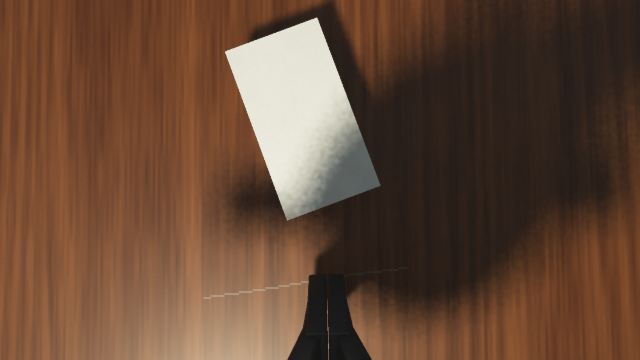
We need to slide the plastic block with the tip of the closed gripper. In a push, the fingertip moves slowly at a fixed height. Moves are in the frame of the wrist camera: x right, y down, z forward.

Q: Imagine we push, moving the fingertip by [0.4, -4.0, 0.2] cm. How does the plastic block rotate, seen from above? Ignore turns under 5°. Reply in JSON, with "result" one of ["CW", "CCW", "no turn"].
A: {"result": "CCW"}
